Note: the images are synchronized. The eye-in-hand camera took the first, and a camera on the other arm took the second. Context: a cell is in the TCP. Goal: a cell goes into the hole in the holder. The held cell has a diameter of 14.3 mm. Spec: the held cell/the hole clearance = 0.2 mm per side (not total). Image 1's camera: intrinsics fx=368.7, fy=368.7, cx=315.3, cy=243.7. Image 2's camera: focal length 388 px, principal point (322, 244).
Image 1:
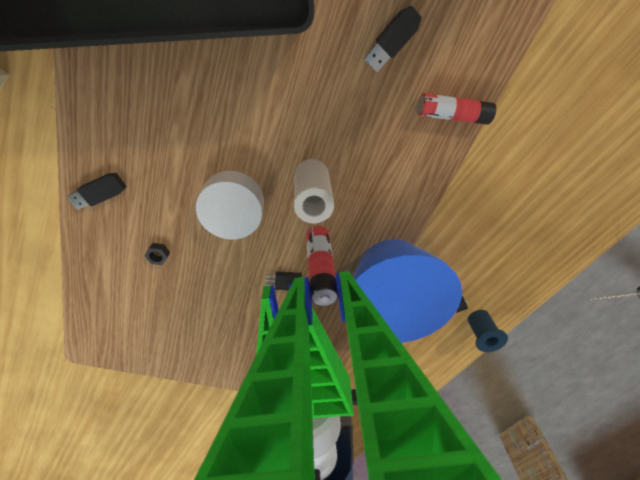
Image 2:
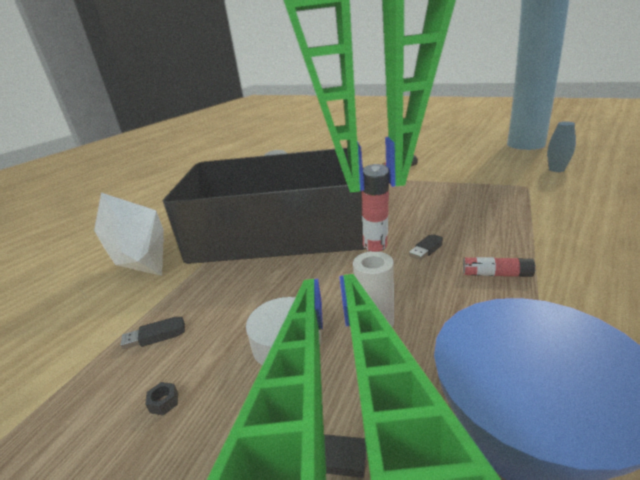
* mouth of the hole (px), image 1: (314, 206)
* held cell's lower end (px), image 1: (317, 234)
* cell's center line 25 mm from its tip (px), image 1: (320, 263)
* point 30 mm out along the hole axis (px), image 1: (316, 230)
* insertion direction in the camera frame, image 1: [-0.04, -0.55, 0.84]
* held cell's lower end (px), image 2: (375, 244)
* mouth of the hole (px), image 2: (373, 261)
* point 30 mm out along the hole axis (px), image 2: (371, 220)
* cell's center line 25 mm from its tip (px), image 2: (375, 210)
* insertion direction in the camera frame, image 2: [0.10, 0.86, 0.50]
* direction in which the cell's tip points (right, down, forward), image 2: [0.08, 0.77, 0.63]
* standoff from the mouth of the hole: 18.5 mm
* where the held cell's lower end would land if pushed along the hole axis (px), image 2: (376, 270)
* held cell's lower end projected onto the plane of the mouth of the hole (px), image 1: (316, 219)
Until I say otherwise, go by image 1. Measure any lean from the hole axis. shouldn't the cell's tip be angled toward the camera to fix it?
no
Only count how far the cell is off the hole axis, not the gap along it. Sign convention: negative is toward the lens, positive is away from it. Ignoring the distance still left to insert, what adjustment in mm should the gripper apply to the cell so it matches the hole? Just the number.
-10.0
